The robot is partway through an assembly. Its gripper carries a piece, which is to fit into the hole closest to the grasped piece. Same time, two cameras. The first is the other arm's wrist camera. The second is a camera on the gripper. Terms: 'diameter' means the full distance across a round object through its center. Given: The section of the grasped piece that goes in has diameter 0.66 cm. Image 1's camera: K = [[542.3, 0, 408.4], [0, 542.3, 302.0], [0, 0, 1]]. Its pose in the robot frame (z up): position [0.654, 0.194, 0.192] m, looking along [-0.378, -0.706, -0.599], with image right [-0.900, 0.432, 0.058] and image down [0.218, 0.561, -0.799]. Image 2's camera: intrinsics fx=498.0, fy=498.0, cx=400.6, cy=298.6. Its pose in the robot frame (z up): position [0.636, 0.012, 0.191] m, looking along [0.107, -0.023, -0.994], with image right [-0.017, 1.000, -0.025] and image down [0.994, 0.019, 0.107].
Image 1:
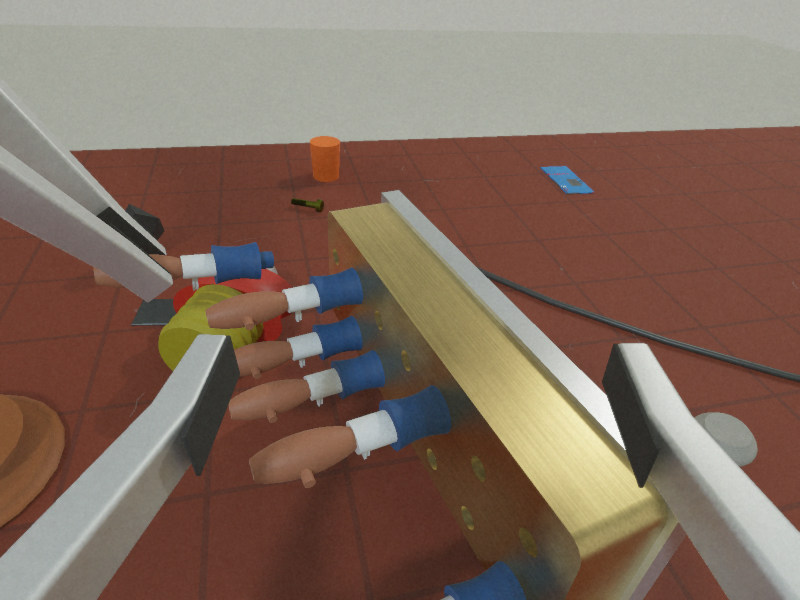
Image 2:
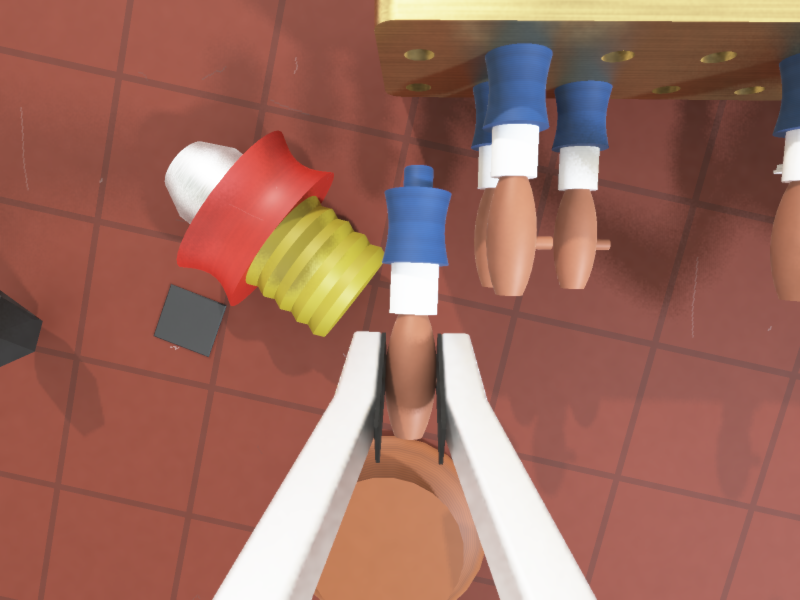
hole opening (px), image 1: x=335, y=256
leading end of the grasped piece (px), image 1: x=272, y=259
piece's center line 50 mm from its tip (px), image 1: x=128, y=272
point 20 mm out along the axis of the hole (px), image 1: x=288, y=266
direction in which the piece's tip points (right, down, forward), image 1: [0.90, -0.12, 0.42]
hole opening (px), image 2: x=419, y=55
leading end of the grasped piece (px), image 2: x=418, y=168
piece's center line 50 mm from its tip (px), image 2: x=410, y=390
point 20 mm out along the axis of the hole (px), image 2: x=417, y=145
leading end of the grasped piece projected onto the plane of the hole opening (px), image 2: x=421, y=47
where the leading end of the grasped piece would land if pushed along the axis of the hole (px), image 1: x=335, y=247
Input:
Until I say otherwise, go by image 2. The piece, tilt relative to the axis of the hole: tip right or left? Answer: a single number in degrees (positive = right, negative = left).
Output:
1
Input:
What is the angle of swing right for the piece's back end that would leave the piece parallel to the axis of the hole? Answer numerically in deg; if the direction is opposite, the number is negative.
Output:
1
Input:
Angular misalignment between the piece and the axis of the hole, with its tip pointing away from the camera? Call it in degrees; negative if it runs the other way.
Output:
6
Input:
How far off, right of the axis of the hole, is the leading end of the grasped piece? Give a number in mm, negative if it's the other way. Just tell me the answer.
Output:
0.4
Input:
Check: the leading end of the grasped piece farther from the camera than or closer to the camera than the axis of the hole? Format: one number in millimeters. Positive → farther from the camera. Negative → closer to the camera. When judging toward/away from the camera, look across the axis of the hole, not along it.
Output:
-4.6
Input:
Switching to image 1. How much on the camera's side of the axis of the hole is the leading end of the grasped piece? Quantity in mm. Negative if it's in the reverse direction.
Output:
2.8
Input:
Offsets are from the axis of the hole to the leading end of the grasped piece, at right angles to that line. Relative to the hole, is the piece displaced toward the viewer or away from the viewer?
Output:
Toward the viewer
